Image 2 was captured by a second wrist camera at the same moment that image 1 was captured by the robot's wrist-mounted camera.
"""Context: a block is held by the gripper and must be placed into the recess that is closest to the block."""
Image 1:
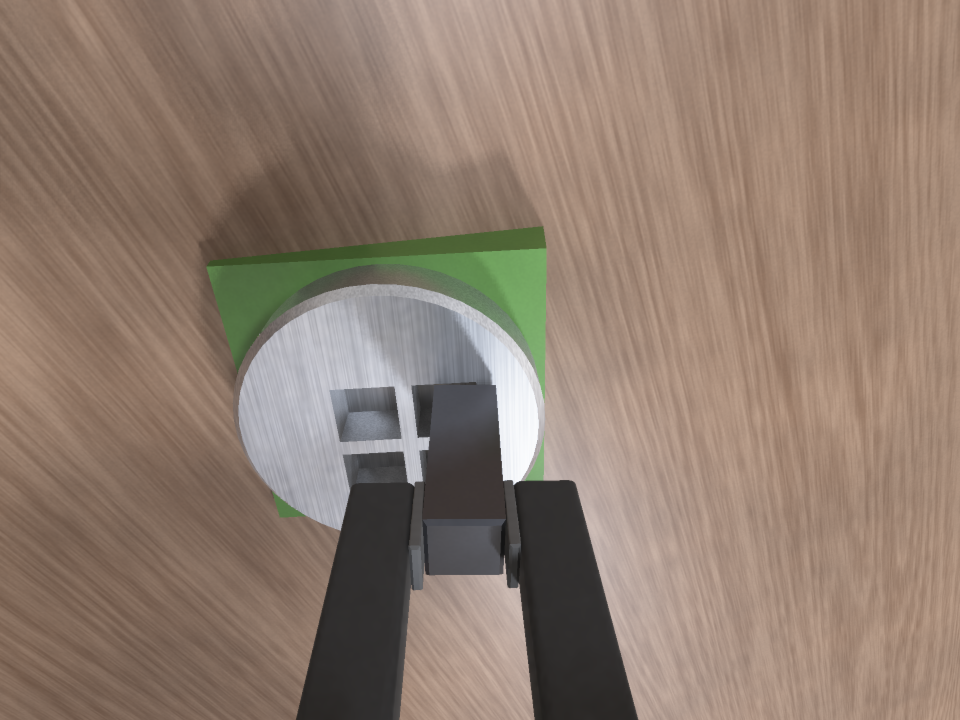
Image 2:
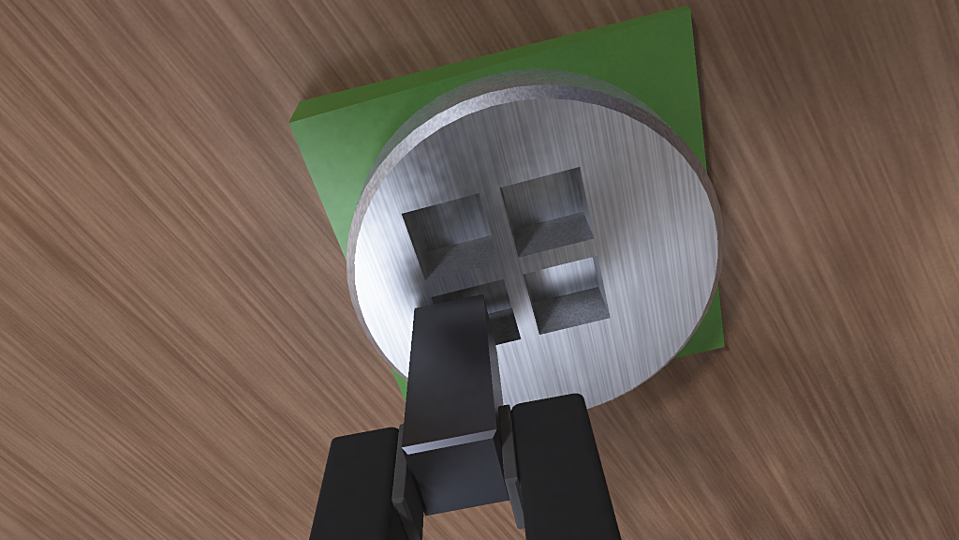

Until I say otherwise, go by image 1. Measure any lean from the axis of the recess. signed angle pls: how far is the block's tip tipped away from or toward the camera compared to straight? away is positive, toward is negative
-2°
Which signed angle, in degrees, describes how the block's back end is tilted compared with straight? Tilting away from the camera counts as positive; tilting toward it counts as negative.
+2°
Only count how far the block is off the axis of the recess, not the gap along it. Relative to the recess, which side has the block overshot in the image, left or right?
Right
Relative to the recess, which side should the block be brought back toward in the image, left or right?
Left
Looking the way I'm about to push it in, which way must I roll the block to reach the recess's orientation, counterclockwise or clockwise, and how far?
Counterclockwise, 3°.
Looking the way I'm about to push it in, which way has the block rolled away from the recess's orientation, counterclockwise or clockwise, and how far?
Clockwise, 3°.
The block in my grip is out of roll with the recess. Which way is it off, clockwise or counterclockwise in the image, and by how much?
Clockwise, by 3°.
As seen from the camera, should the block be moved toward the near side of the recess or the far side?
far
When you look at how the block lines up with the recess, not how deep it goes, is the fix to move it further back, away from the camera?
Yes
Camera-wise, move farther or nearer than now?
Farther
